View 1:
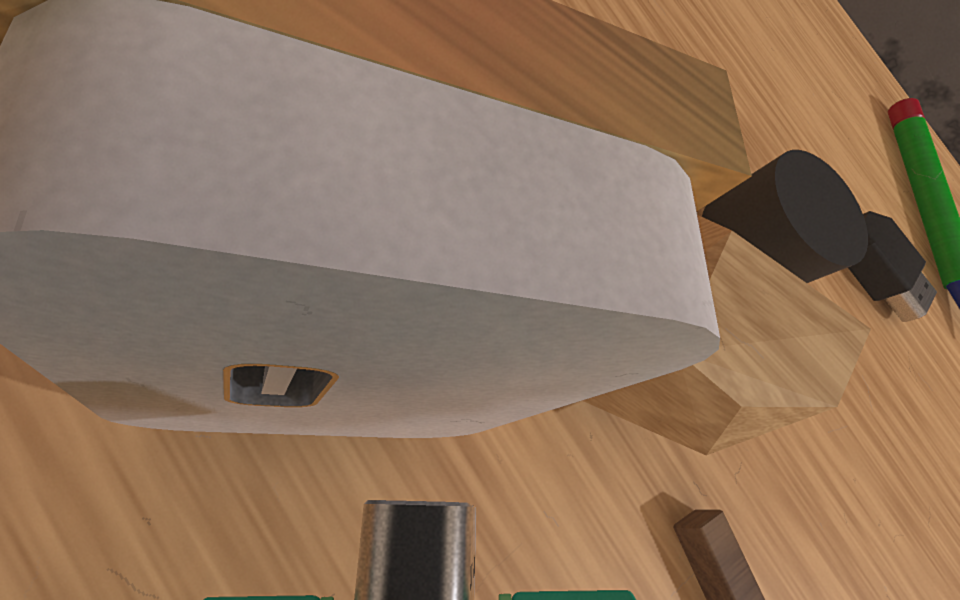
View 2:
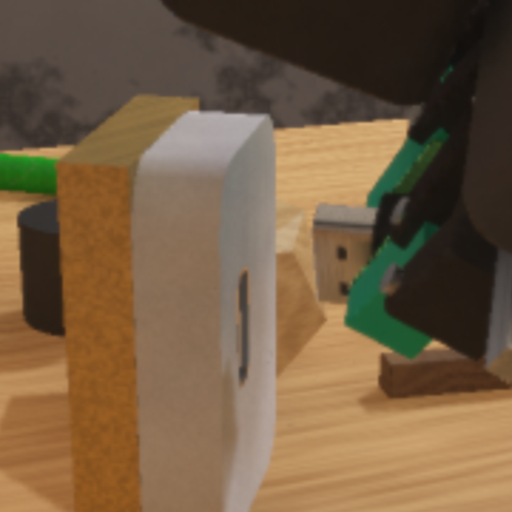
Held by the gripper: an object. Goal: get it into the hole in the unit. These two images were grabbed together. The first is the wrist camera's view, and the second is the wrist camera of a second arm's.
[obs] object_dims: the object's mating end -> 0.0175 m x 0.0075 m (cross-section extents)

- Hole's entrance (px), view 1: (277, 389)
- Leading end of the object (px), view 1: (428, 503)
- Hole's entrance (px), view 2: (243, 327)
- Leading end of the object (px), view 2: (318, 253)
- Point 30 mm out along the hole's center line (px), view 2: (428, 340)
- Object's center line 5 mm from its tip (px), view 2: (348, 256)
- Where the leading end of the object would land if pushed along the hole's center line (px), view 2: (256, 249)
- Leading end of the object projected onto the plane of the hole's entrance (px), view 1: (430, 377)
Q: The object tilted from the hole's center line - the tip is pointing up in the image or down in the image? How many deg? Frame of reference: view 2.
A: Up, 1.1°
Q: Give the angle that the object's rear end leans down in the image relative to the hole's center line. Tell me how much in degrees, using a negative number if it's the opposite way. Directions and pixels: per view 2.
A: +1.1
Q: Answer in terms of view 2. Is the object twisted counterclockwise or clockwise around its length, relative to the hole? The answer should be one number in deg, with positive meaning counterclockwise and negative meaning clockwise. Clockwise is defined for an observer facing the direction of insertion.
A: +25.0
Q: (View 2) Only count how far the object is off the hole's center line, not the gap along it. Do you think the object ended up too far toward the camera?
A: No
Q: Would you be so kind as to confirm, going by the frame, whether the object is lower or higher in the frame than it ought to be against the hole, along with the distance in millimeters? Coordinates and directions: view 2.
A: Higher, 12.7 mm
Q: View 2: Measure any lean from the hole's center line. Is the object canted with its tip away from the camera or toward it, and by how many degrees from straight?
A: Tip away from the camera, 2.3°
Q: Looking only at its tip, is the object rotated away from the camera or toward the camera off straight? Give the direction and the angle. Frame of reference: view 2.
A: Away from the camera, 2.3°
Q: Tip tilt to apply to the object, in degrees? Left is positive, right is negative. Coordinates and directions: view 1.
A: +2.5°
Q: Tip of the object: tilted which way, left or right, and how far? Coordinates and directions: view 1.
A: 2.5° to the right
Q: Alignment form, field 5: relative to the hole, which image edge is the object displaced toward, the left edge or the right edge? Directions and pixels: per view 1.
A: Right edge
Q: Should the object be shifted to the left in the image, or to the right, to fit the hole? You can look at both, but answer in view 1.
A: It should be shifted to the left.
